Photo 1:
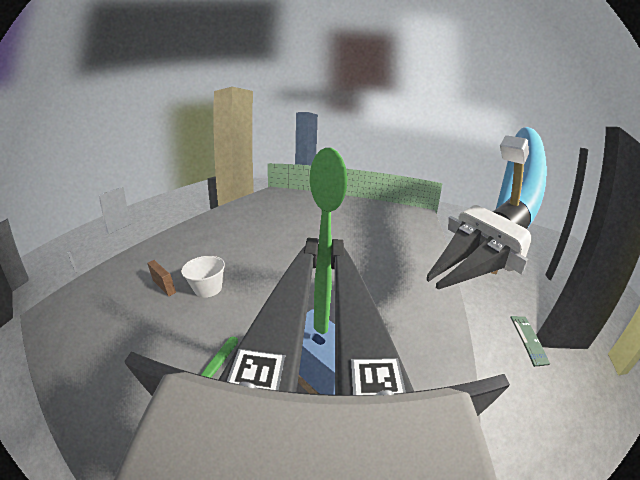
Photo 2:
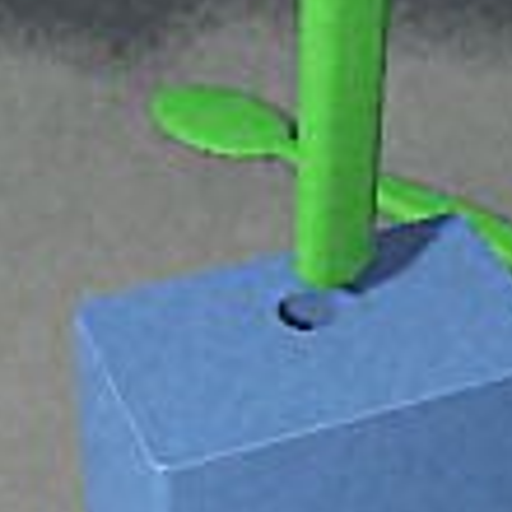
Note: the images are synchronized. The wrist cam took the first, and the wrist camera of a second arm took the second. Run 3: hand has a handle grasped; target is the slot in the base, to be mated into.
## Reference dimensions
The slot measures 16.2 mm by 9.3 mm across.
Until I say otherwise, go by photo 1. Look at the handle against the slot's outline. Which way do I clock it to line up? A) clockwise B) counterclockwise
A
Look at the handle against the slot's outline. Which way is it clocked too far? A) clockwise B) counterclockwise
B
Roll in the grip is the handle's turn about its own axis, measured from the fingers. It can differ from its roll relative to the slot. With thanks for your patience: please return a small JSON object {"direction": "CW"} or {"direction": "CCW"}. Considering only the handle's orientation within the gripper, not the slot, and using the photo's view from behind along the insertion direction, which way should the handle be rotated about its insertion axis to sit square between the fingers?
{"direction": "CCW"}
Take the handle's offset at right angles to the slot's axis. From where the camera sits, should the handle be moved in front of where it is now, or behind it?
in front
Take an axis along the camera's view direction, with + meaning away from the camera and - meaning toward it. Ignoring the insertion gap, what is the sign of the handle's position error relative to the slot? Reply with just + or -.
+
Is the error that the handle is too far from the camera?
Yes
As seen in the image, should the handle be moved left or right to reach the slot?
Left
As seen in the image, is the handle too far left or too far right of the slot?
Too far right
